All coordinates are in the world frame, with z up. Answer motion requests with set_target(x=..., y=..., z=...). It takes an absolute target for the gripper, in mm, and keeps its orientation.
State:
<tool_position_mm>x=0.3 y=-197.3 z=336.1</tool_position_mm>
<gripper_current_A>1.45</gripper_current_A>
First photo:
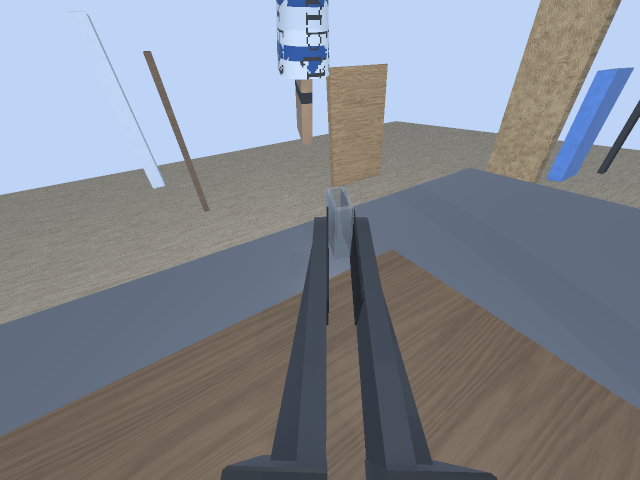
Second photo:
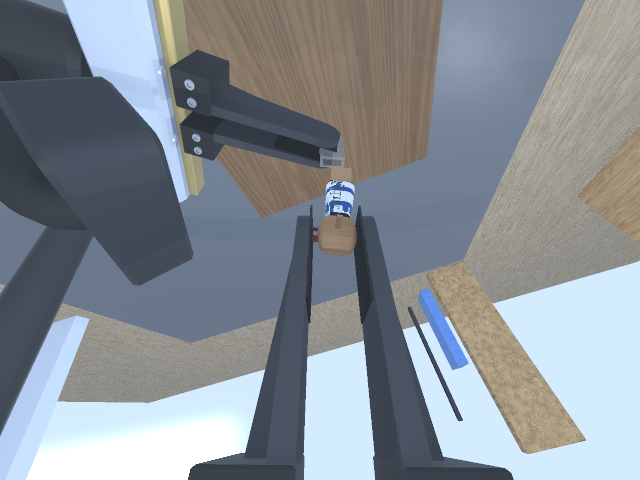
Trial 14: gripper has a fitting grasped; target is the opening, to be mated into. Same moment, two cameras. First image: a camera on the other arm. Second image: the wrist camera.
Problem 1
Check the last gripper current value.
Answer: 1.45 A
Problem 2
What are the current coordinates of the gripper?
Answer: x=0.3 y=-197.3 z=336.1
